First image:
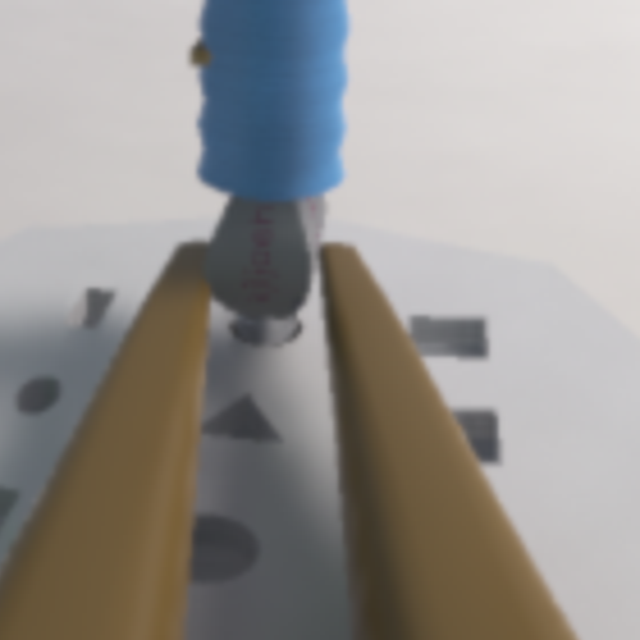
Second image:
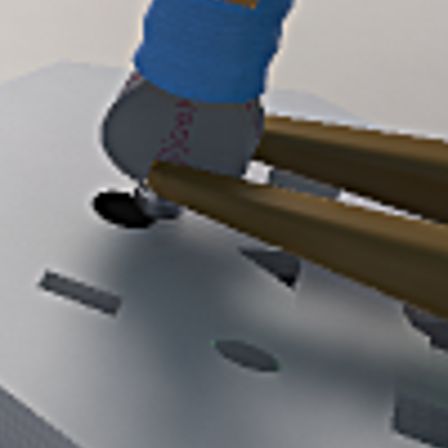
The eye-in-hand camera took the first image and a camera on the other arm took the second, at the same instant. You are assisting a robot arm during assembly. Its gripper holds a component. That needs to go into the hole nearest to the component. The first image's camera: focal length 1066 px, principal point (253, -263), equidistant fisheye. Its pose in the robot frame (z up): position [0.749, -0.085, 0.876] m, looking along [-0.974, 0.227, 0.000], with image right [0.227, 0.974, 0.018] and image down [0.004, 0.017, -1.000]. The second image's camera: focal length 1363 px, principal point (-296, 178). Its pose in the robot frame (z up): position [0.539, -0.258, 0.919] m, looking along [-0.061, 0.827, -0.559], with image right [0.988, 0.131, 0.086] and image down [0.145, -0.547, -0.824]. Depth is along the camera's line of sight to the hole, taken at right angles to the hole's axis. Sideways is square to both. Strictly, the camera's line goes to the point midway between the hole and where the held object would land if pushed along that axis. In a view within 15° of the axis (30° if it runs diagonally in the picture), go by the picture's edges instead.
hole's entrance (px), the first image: (266, 327)
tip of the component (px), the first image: (266, 331)
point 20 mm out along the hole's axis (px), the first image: (269, 220)
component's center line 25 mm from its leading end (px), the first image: (270, 189)
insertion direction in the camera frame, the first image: [-0.02, 1.00, 0.00]
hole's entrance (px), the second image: (124, 209)
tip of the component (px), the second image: (159, 206)
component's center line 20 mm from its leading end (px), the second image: (187, 111)
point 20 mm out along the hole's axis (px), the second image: (154, 116)
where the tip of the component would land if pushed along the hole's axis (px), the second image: (155, 218)
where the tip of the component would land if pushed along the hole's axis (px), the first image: (265, 344)

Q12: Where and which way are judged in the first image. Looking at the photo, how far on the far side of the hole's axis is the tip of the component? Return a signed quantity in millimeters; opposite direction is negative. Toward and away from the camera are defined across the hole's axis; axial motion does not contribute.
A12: -5.6

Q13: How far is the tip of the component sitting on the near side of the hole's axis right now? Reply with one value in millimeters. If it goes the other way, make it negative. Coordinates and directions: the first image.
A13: 5.6

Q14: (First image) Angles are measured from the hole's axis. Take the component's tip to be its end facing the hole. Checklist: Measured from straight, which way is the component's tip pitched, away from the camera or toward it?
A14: The tip is pitched 2° toward the camera.

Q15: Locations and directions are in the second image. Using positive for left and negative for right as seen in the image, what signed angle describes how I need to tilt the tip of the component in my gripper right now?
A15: 2°

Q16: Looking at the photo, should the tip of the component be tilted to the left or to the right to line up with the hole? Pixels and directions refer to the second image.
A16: To the left.

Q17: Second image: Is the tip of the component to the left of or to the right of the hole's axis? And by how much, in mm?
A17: right, 5.6 mm

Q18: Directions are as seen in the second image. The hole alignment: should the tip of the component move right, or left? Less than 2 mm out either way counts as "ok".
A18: left
